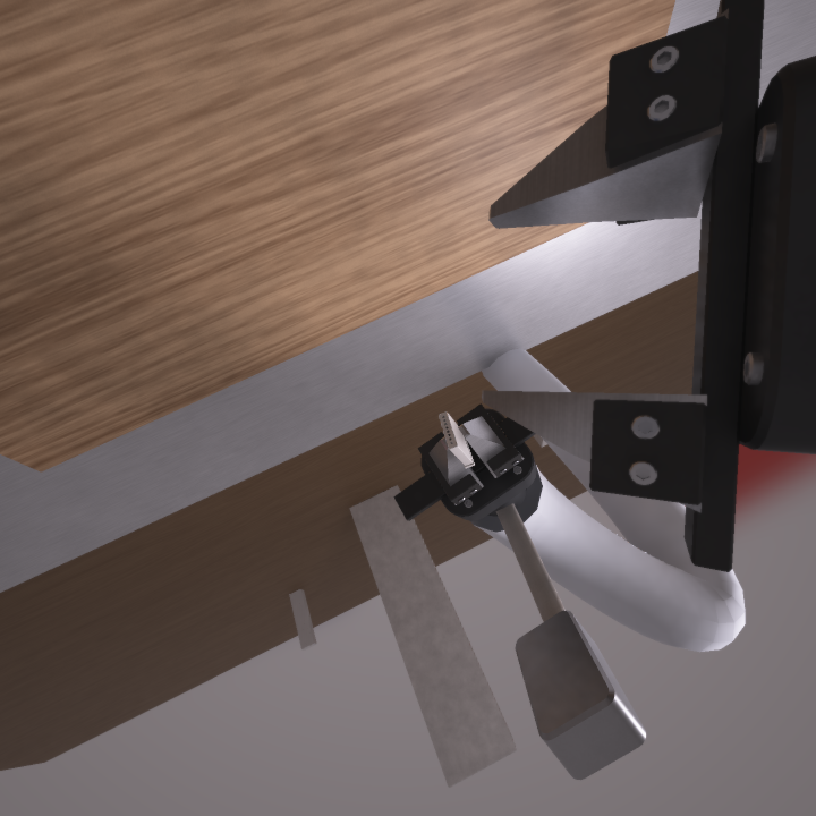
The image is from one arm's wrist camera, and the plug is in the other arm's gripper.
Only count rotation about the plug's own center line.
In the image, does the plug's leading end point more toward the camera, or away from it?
toward

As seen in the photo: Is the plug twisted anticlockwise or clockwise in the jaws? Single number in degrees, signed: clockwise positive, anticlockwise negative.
+15.1

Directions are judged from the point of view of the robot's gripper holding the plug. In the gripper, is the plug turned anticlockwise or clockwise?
anticlockwise
